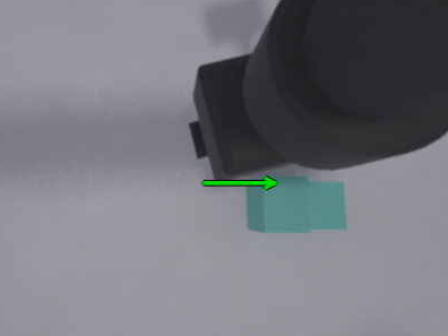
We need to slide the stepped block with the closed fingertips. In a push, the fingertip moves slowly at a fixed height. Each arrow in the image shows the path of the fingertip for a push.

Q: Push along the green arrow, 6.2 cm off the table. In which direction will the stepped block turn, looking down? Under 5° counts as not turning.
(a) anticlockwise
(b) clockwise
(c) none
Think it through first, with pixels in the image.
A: The push goes from [203, 183] to [274, 183].
In the image, it goes mostly right.
The center of mass is at [283, 205]. Projected to the push's height, it's at [296, 204].
The push's line passes above the center of mass.
Pushing right, above the center of mass, turns it clockwise.
Answer: b
